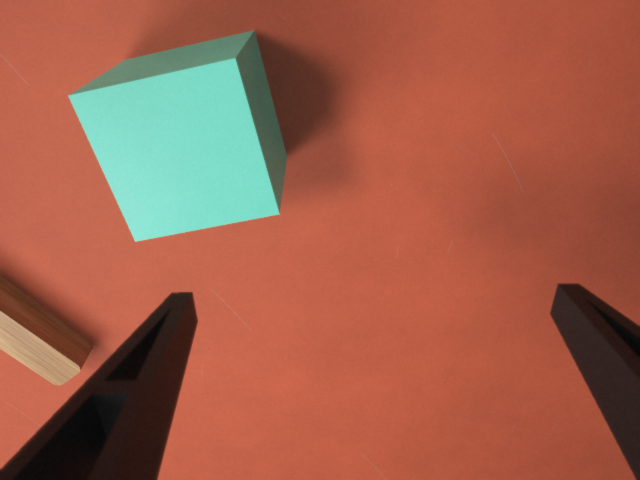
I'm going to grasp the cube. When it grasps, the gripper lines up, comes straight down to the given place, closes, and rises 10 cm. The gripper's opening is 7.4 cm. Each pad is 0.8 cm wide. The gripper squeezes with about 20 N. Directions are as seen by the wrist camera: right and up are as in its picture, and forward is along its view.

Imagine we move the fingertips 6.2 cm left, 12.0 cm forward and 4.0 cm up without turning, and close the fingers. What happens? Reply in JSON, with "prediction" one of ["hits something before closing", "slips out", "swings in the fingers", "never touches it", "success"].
{"prediction": "success"}

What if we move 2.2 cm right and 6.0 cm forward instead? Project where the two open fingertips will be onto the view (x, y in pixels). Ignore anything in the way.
[307, 282] and [535, 277]

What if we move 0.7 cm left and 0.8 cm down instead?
[159, 343] and [517, 335]
